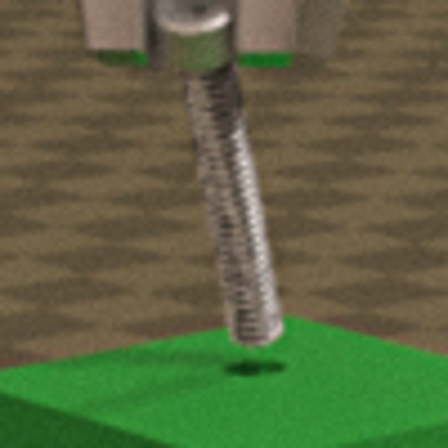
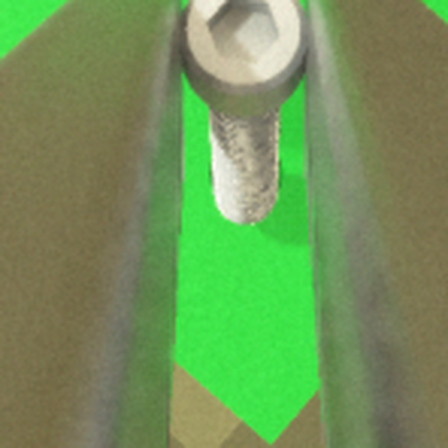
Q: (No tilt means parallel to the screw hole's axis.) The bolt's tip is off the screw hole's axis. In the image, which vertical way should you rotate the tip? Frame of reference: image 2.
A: Up
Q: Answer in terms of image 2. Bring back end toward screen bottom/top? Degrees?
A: Toward screen bottom, 29°
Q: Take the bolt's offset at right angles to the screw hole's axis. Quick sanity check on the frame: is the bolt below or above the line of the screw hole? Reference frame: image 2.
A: Below
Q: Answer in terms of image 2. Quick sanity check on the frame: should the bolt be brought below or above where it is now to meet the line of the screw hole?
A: Above
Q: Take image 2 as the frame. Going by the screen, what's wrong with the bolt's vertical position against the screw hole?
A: It's low
